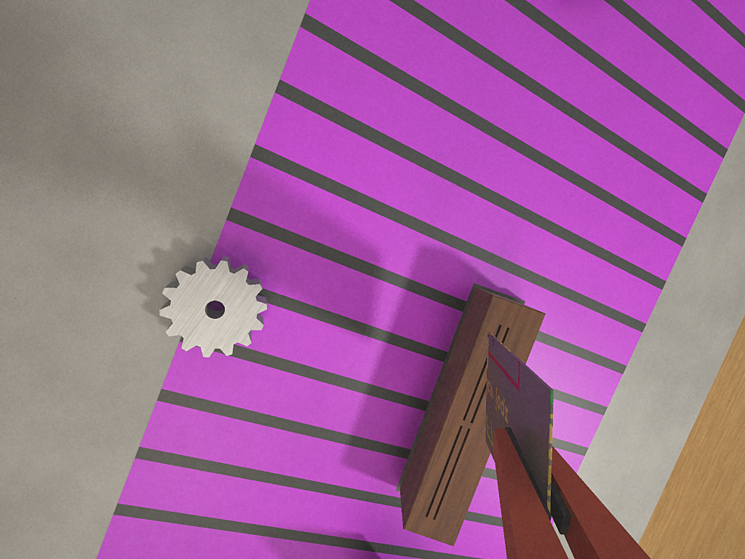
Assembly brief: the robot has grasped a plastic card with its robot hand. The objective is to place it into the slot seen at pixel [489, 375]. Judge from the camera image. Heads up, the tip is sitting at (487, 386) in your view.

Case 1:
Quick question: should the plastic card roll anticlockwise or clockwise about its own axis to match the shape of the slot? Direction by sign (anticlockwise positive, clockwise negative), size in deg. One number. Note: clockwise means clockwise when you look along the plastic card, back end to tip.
-19

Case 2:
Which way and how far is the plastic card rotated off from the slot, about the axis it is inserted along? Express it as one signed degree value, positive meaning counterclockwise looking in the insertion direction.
+19°

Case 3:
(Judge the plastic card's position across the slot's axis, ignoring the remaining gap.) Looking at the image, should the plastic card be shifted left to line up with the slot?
No

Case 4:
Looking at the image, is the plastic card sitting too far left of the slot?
Yes

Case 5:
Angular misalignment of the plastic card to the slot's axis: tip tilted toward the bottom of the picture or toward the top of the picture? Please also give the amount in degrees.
Down, 1 degree

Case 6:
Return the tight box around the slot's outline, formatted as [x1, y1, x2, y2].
[471, 329, 508, 421]

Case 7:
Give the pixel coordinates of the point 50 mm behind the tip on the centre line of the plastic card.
(514, 430)

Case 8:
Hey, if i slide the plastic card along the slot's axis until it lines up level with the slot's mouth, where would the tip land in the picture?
(479, 375)
